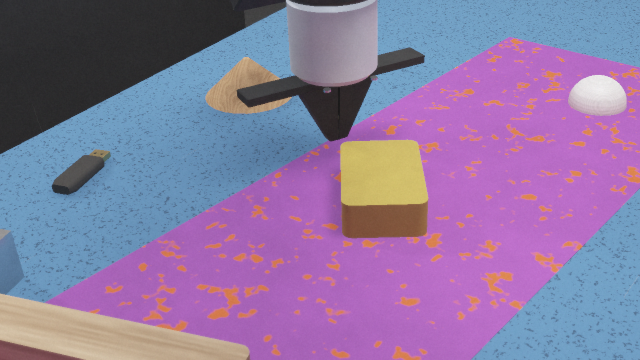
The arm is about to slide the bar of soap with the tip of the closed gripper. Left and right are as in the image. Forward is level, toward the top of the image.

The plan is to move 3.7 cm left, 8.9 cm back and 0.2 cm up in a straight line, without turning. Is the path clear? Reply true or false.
true
